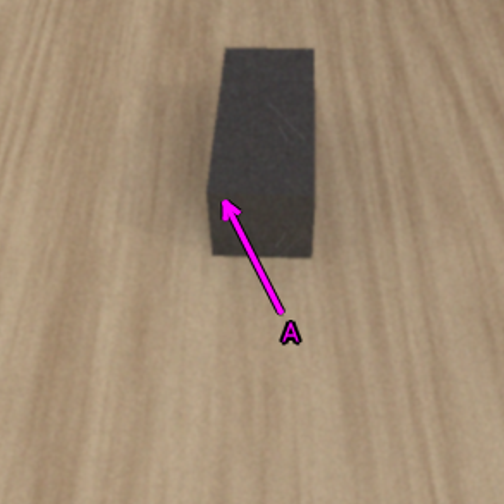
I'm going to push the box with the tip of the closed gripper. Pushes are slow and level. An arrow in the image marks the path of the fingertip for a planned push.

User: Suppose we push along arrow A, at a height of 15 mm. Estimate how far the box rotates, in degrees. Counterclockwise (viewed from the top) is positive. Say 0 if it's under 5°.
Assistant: -22
